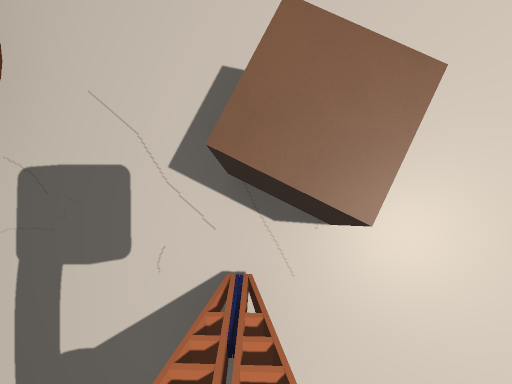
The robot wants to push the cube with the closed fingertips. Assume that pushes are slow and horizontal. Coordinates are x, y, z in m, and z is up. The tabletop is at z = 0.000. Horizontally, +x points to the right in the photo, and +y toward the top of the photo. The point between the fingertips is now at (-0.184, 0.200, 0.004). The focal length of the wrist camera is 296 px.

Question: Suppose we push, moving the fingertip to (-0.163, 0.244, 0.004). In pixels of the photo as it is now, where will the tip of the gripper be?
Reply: (289, 177)

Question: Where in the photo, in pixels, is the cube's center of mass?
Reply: (312, 131)

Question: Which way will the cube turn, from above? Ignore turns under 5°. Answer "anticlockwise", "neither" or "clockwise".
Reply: neither

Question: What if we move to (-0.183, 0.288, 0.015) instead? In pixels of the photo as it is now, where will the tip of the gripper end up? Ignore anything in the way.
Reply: (241, 64)

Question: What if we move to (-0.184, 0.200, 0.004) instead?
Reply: (240, 281)

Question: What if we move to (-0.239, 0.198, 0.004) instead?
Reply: (109, 286)
